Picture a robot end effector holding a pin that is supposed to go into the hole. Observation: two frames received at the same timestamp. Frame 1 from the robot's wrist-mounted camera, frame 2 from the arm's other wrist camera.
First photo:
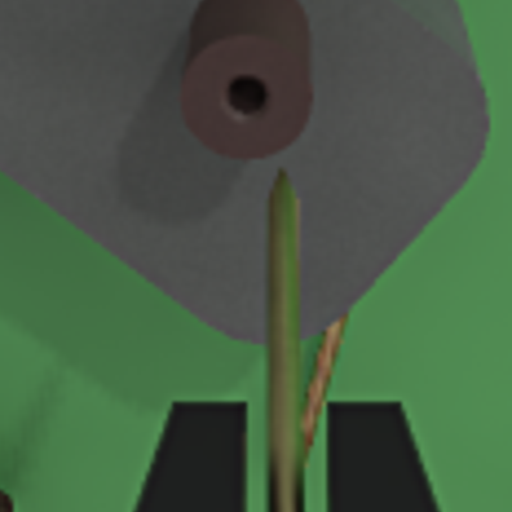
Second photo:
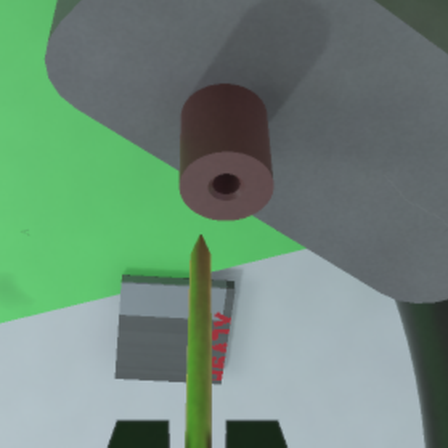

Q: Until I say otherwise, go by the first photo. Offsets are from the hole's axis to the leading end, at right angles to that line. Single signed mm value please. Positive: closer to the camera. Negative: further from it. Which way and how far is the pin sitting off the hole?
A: -1.6
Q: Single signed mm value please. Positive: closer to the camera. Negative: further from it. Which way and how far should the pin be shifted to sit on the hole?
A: 1.6
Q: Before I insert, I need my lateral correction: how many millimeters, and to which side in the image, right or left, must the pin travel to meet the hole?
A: 3.7 mm, left
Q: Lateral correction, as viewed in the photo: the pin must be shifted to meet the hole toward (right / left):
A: Left
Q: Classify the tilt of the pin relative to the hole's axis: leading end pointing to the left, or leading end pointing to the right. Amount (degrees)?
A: Left, 1°
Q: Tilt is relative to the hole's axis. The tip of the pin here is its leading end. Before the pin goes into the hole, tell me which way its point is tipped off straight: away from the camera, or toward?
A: Toward
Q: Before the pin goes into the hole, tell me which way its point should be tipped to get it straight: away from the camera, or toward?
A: Away
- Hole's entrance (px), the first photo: (246, 98)
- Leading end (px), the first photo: (282, 169)
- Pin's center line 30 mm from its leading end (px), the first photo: (285, 460)
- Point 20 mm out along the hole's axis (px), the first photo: (239, 213)
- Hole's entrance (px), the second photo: (226, 187)
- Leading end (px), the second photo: (200, 235)
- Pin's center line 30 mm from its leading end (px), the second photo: (198, 431)
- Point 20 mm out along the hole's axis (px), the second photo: (230, 310)
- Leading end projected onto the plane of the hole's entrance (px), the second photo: (200, 178)
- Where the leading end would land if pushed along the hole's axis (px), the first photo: (282, 114)
